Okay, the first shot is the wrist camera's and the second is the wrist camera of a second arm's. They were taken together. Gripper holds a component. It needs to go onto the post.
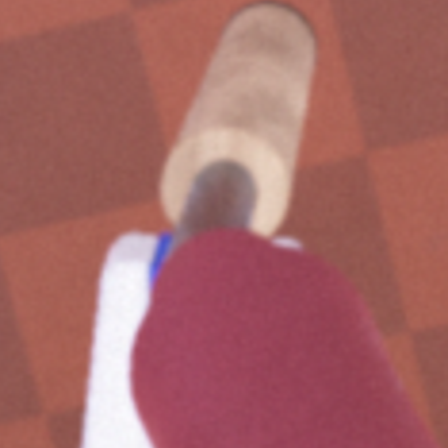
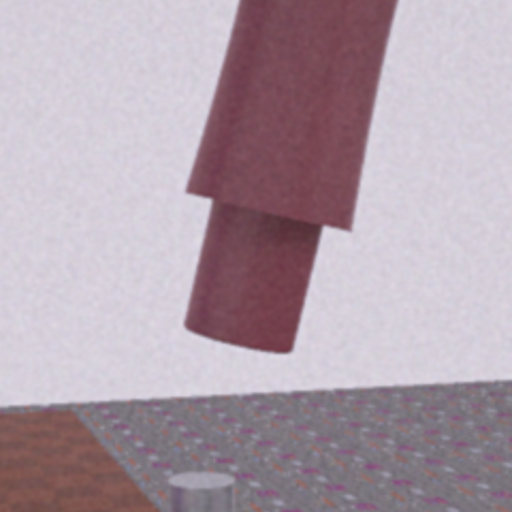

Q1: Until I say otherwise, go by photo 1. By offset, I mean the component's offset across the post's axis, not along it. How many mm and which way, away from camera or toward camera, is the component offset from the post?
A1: 6.4 mm toward the camera.
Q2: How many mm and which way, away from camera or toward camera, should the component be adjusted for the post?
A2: 6.4 mm away from the camera.
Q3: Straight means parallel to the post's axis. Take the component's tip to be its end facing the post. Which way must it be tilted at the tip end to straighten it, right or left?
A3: right
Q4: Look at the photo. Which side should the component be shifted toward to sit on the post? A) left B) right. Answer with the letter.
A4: A
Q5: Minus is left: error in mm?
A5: 3.0 mm
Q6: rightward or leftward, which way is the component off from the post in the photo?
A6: rightward
